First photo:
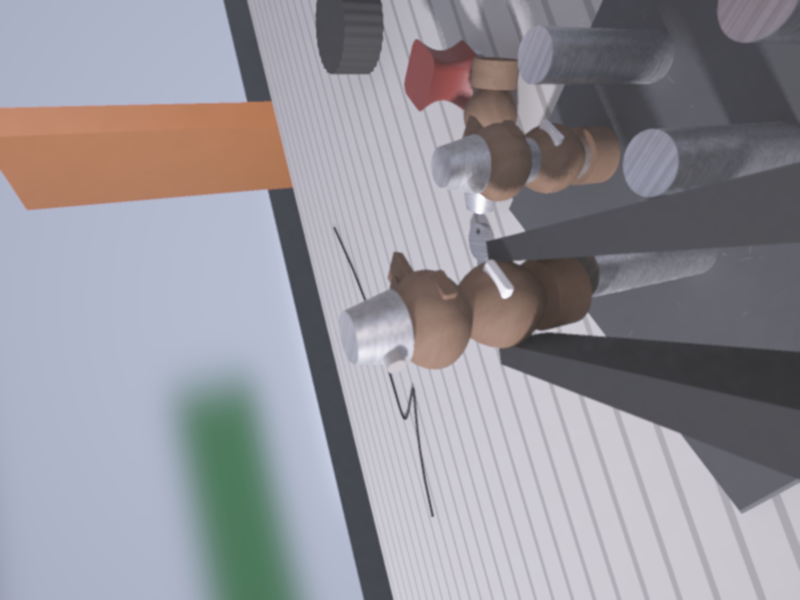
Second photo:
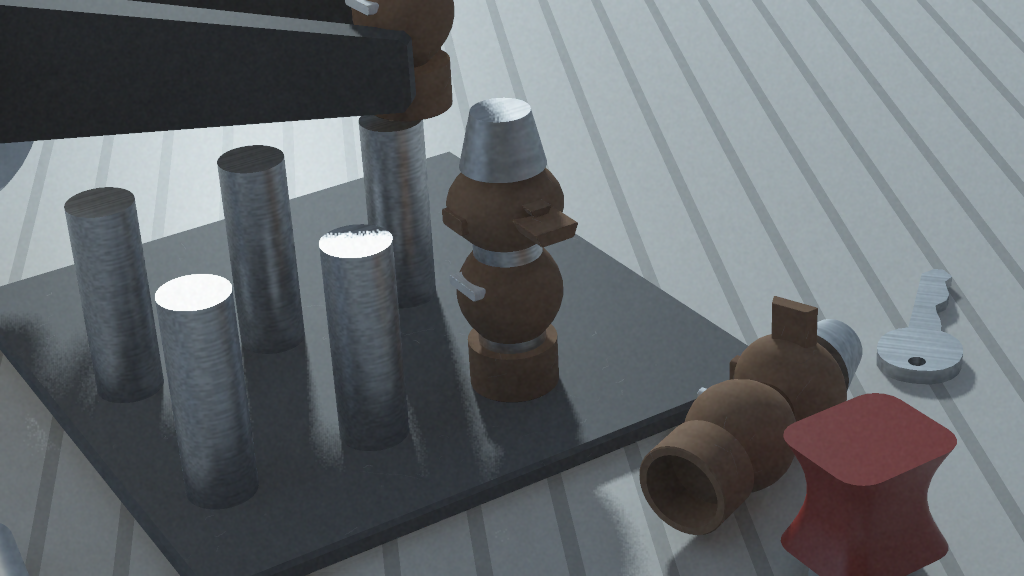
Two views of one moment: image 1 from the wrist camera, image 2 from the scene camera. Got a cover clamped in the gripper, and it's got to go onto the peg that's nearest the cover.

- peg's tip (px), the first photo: (579, 272)
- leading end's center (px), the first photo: (566, 288)
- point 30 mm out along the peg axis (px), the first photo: (488, 289)
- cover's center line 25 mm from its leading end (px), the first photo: (493, 304)
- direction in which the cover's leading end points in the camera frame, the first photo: [0.90, -0.18, 0.40]
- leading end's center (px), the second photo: (410, 105)
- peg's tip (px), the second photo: (390, 118)
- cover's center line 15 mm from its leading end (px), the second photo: (405, 45)
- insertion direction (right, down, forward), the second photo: [0.05, 0.88, 0.48]
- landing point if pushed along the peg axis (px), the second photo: (410, 112)
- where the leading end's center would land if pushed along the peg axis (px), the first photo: (571, 287)
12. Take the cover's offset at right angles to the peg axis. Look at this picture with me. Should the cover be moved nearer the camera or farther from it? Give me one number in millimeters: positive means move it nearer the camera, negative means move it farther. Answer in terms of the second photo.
+3.1 mm
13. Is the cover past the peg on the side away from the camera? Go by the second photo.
Yes
